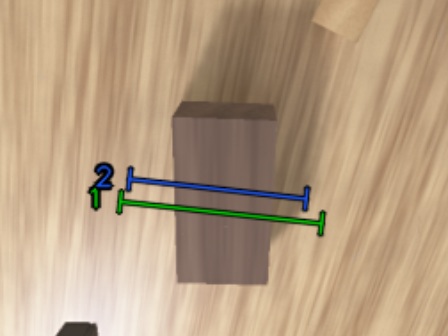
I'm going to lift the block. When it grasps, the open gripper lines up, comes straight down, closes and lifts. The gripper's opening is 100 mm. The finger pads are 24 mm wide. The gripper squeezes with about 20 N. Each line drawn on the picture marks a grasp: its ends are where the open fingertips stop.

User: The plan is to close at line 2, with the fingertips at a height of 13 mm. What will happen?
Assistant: It's held firmly, and lifts cleanly.
